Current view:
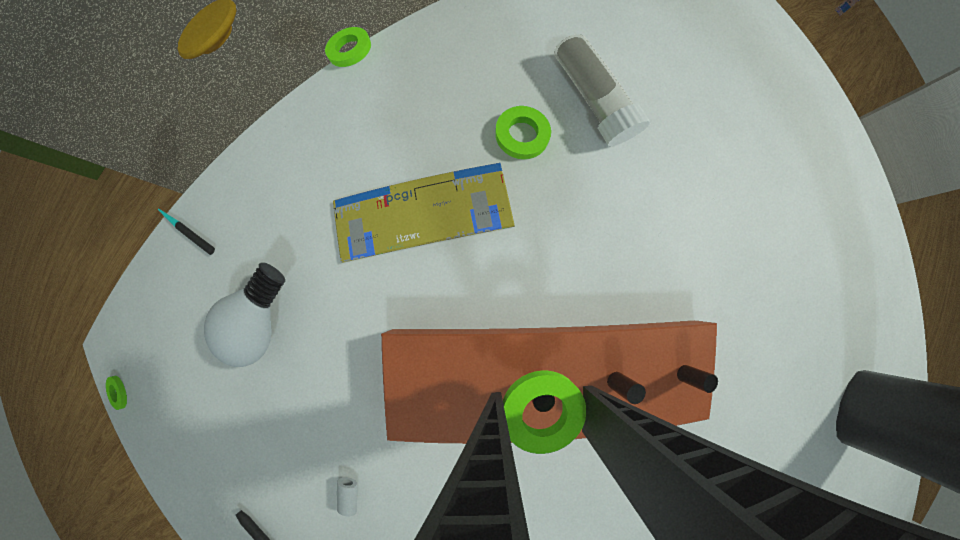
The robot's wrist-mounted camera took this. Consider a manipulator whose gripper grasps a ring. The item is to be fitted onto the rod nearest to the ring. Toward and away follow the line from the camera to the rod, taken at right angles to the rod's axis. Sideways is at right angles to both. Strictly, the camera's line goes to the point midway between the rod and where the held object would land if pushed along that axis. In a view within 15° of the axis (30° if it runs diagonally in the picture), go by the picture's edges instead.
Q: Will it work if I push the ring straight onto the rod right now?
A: Yes. It's lined up and straight, so push it straight on.

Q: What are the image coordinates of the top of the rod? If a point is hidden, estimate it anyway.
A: (544, 401)

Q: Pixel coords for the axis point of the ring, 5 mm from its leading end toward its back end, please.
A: (543, 413)

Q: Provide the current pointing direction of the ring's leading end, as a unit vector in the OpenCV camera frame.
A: [0.03, 0.04, 1.00]

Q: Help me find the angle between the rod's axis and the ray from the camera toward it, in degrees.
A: 21

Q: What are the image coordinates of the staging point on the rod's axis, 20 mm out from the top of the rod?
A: (554, 420)

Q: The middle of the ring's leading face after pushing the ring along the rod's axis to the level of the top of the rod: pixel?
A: (538, 403)

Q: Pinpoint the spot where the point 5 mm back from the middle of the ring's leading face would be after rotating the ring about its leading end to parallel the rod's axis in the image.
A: (543, 413)

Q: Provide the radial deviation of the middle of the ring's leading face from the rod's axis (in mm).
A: 2.2
